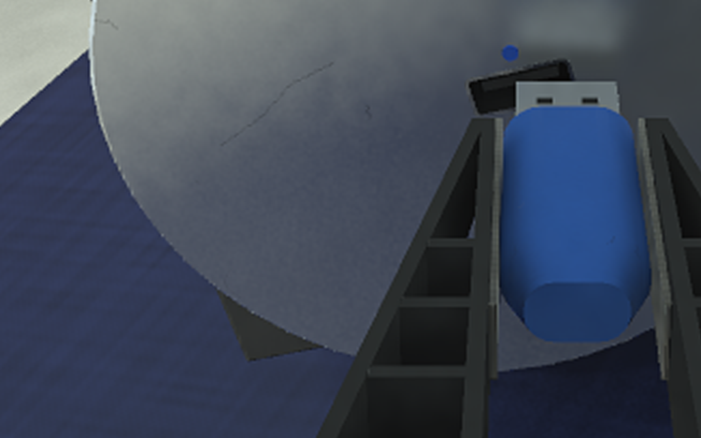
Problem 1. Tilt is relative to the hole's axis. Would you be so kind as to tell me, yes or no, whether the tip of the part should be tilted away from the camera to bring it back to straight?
No
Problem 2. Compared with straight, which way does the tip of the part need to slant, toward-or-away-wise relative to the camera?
Toward the camera
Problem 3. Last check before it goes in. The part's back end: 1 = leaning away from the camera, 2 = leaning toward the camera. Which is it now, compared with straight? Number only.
2
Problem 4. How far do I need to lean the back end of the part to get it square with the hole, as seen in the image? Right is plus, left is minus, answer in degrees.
-2°
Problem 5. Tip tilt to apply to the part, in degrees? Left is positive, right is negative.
-2°
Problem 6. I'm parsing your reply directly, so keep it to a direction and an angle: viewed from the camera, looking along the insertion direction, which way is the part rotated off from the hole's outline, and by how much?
clockwise 15°
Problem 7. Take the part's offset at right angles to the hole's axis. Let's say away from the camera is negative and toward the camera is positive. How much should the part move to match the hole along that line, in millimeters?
-1.7 mm
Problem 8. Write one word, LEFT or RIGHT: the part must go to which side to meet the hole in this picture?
LEFT
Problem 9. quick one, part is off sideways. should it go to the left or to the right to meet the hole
to the left
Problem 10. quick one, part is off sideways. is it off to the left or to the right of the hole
to the right
